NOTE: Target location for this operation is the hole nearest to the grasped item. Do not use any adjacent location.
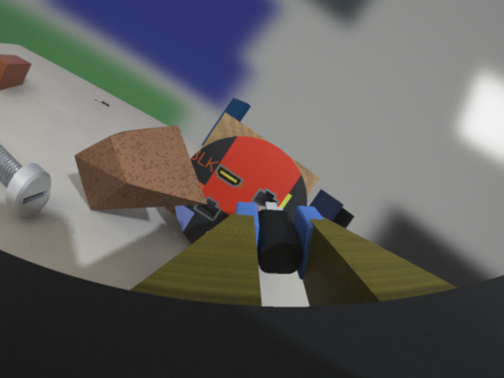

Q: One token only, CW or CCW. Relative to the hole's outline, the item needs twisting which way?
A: CW

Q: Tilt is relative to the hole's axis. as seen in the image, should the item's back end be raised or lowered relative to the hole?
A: it should be raised.

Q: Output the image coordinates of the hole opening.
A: [265, 201]

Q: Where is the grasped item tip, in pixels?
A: [269, 212]

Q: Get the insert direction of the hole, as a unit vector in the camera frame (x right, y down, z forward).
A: [-0.04, -0.18, 0.98]

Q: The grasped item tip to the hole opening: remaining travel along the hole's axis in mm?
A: Unclear from nearly end-on: about 15 to 30 mm. A look from the side would help.

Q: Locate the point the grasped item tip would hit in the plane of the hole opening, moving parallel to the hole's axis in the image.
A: [265, 201]

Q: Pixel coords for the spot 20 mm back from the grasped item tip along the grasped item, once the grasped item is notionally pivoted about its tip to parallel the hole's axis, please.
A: [274, 225]
